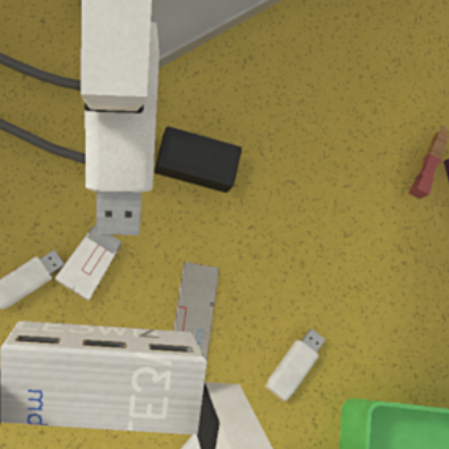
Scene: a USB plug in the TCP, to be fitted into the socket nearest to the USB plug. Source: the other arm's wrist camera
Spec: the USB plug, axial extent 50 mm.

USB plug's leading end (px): [118, 232]
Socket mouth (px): [104, 343]
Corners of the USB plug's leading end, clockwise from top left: [96, 230], [139, 231], [139, 235], [96, 234]
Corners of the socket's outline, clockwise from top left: [84, 339], [124, 342], [125, 348], [83, 345]
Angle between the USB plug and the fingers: 7°
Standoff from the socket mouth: 33.8 mm
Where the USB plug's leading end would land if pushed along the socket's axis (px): [110, 346]
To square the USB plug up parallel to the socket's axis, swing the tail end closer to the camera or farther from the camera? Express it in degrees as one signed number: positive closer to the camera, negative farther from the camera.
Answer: -7
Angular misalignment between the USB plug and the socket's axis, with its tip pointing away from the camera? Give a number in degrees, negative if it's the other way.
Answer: 7
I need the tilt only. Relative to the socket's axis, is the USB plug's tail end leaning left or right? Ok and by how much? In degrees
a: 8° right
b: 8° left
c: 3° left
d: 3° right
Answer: c
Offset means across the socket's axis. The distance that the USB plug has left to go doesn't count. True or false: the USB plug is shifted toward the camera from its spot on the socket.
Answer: True
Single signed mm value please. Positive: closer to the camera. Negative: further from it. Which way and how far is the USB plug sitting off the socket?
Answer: 2.3
